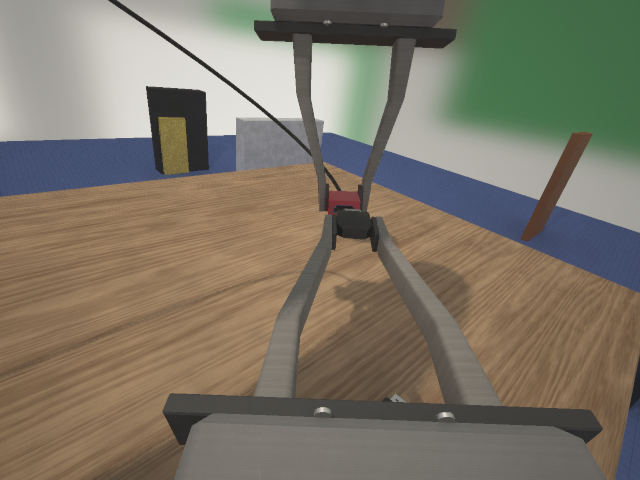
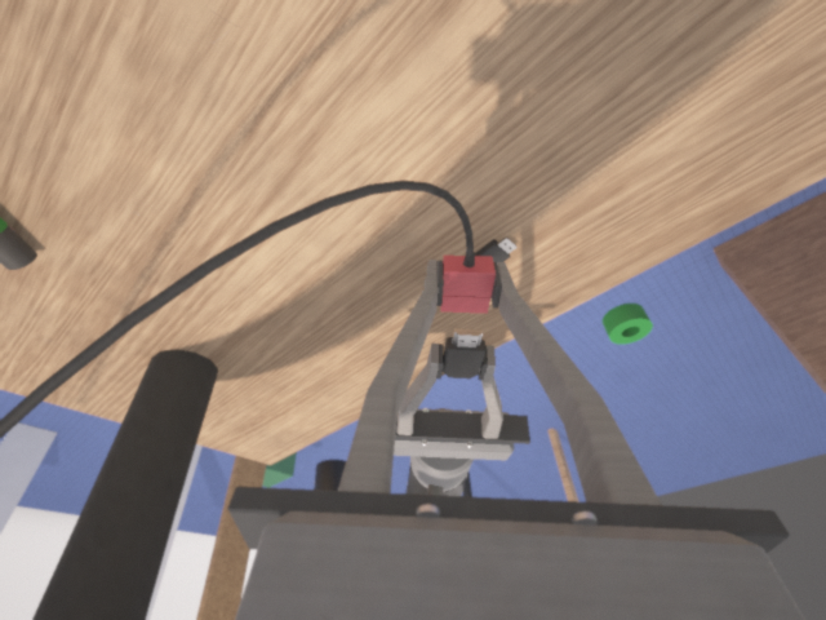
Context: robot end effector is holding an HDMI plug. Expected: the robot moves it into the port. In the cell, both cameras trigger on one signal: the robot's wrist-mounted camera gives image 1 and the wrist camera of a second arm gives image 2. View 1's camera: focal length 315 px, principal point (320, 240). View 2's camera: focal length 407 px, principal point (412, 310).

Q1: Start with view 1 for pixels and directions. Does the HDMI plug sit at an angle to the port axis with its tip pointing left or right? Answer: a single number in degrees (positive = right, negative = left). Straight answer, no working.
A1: +2
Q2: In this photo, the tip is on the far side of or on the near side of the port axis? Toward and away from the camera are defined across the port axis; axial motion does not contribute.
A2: near side
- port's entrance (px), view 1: (344, 209)
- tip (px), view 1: (352, 212)
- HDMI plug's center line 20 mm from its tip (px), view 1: (353, 223)
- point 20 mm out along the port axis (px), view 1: (345, 219)
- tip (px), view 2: (468, 332)
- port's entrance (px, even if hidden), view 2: (463, 303)
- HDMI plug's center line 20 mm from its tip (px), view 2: (463, 357)
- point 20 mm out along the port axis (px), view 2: (459, 331)
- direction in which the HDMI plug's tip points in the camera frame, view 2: [0.05, -0.71, -0.71]
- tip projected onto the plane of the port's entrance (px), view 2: (472, 309)
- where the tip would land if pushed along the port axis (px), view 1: (350, 204)
